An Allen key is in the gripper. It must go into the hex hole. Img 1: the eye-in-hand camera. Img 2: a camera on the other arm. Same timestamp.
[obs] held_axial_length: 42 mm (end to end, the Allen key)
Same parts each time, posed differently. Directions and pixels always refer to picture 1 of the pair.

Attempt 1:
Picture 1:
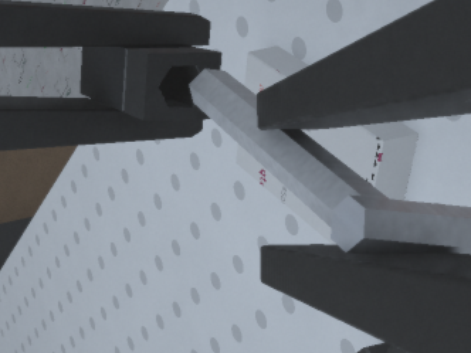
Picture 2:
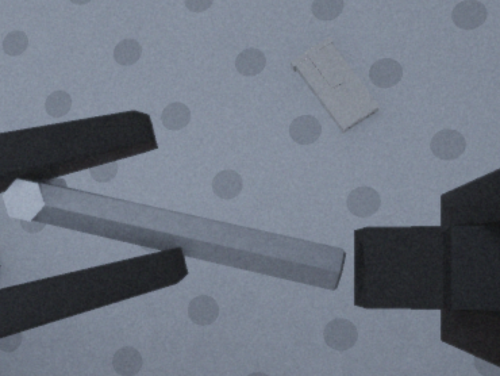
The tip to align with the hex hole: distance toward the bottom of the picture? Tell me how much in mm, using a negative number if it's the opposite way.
1.0
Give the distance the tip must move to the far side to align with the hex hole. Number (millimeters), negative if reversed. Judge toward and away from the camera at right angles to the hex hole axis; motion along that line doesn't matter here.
-2.5
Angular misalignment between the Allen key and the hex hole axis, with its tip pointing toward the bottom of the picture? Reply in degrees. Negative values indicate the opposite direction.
-13
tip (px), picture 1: [208, 86]
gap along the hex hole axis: 1.8 mm

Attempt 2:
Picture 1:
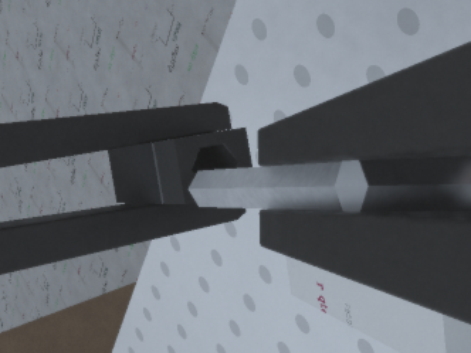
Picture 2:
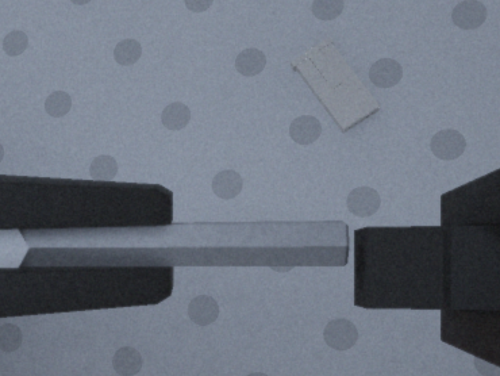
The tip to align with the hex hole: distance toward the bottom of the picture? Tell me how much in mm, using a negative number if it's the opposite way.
-3.1
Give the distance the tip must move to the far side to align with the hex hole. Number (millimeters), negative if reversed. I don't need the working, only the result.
2.0
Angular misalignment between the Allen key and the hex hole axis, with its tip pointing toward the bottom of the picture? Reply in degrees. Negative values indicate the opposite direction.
0
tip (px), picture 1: [207, 188]
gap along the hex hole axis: 1.8 mm
